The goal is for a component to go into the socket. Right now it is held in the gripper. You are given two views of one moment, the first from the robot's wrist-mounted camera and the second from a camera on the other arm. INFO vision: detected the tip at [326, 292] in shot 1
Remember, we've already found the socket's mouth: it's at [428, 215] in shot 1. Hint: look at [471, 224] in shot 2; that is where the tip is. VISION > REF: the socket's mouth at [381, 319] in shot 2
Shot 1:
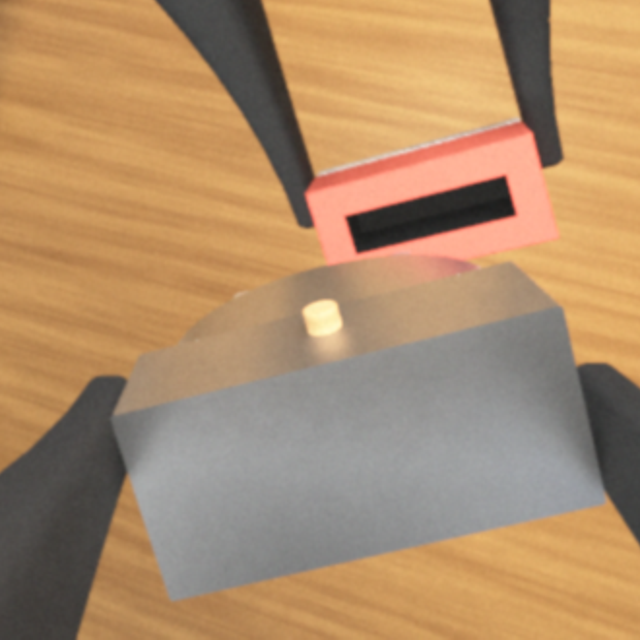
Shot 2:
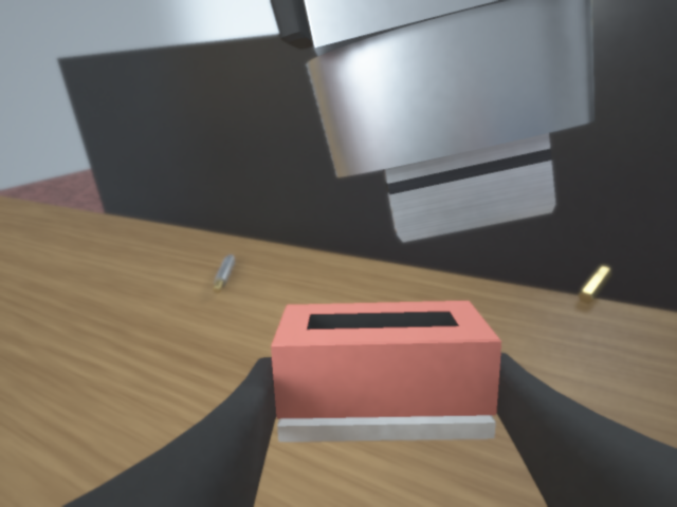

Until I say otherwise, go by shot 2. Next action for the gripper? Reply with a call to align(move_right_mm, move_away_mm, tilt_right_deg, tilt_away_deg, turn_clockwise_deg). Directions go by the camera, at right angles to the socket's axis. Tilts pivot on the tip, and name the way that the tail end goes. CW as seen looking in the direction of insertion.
align(-18.7, -7.5, 11, 1, -2)

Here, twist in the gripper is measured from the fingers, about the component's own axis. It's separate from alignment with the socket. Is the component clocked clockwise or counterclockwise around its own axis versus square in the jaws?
counterclockwise
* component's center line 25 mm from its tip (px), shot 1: [336, 348]
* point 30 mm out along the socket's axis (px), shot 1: [430, 265]
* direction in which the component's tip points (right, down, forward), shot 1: [0.04, -0.17, 0.98]
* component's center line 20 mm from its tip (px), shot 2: [457, 129]
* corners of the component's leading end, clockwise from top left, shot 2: [399, 234], [535, 207], [551, 212], [403, 242]
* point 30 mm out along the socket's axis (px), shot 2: [380, 181]
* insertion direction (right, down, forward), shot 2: [0.03, 0.97, 0.25]
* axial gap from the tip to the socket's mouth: 20 mm
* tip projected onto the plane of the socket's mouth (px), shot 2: [466, 311]
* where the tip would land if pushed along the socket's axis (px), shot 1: [338, 257]

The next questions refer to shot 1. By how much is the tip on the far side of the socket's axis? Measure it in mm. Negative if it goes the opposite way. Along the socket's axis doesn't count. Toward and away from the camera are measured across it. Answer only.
+12

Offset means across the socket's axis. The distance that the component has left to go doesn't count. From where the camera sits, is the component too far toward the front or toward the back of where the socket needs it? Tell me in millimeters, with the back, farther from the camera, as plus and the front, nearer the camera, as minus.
+12 mm
